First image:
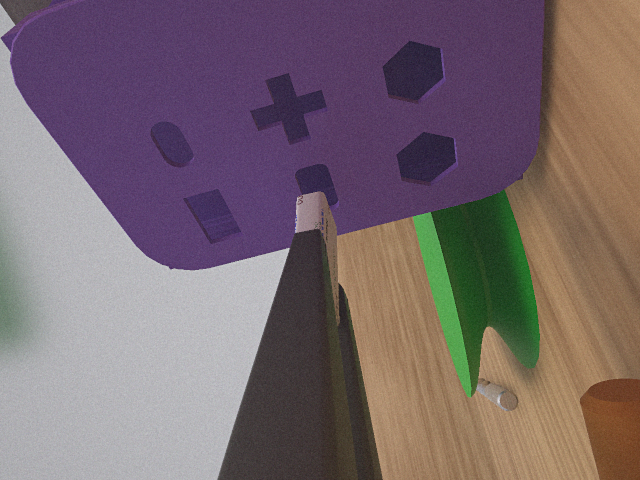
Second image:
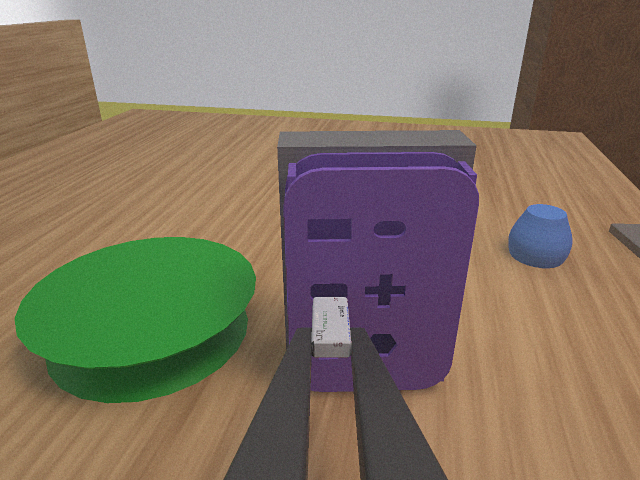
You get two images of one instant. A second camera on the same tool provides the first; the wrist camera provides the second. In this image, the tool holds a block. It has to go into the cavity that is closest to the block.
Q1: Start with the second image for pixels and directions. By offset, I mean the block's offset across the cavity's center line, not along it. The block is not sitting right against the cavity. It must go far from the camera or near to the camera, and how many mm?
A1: Far from the camera, by 1 mm.
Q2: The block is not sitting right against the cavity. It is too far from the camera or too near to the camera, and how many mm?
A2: Too near to the camera, by 1 mm.
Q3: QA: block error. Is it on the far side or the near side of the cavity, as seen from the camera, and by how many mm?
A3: Near side, 1 mm
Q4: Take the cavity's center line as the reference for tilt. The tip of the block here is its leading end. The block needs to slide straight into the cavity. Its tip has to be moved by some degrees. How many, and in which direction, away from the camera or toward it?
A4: 4.8 degrees, toward the camera.
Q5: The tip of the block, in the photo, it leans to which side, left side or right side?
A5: right
